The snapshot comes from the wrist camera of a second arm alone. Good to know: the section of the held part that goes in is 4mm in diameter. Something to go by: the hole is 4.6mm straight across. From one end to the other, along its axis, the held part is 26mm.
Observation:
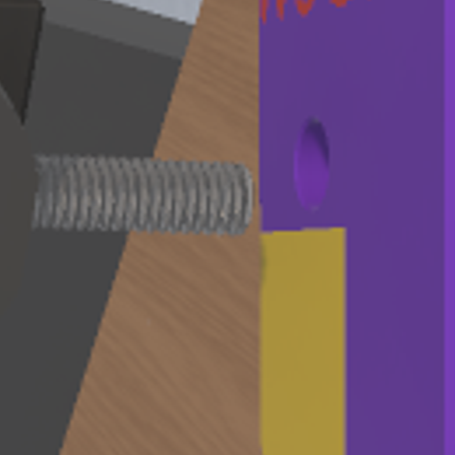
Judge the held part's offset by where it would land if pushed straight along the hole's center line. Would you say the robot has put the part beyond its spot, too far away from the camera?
Yes
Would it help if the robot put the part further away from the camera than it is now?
No
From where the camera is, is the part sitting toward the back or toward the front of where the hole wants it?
back
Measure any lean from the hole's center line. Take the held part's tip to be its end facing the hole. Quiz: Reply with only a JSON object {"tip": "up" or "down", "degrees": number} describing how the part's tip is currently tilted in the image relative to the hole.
{"tip": "down", "degrees": 2}
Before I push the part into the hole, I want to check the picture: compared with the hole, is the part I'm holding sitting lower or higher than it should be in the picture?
lower
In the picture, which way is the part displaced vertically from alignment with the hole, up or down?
Down
